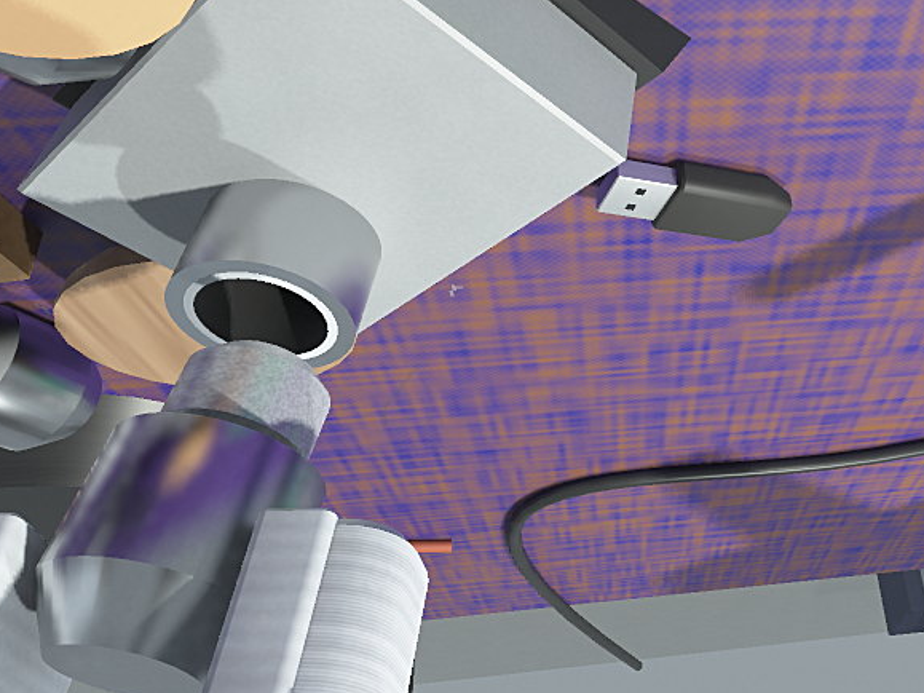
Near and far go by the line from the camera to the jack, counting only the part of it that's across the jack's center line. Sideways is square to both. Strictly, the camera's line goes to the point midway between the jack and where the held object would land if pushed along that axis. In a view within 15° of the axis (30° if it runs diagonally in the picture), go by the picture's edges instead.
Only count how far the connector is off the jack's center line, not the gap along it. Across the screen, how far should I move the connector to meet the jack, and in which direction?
3 mm to the left
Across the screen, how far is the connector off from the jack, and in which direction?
3 mm to the right
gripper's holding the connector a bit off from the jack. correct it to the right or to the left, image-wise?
to the left
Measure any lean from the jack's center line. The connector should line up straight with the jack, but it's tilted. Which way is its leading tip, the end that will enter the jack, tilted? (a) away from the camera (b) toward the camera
b
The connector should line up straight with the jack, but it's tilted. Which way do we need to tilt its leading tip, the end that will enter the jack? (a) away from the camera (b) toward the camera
a
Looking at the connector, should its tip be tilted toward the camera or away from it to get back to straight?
away
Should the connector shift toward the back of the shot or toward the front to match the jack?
Toward the back
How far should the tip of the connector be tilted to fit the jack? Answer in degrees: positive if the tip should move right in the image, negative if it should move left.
-4°
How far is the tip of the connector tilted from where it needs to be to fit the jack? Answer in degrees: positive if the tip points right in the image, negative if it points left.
+4°
